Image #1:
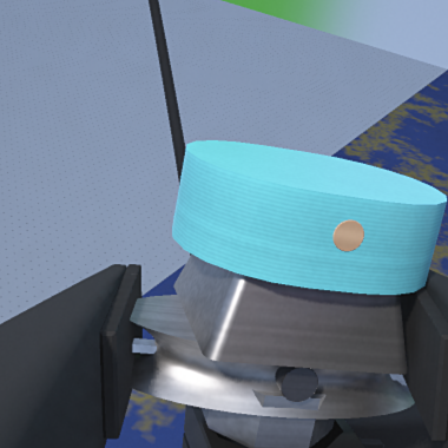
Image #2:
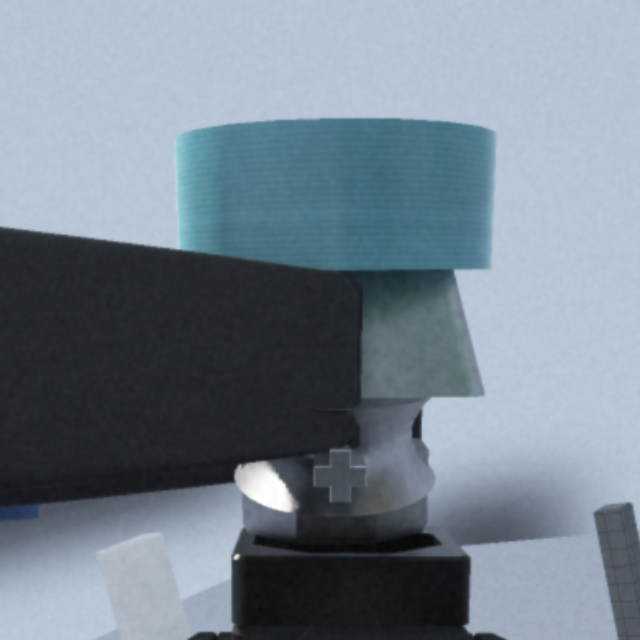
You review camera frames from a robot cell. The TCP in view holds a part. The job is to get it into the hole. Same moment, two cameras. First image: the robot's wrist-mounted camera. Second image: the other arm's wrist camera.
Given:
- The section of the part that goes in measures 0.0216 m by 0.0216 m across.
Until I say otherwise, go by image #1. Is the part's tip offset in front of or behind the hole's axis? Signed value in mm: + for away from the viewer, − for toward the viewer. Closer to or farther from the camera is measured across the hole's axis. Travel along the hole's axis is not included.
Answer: -2.2

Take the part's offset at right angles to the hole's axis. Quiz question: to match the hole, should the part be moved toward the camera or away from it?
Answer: Away from it

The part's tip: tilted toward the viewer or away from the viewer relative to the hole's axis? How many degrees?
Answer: 1° toward

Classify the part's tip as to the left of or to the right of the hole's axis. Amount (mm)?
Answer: 2.1 mm left
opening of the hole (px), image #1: [274, 420]
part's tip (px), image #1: [262, 417]
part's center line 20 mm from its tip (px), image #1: [286, 307]
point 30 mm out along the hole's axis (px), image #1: [294, 253]
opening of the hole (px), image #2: [346, 539]
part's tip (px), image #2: [334, 524]
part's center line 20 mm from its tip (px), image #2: [334, 356]
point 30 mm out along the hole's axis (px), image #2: [349, 278]
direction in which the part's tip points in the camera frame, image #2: [0.01, 0.96, 0.28]
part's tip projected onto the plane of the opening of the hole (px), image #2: [333, 536]
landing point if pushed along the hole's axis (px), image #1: [261, 425]
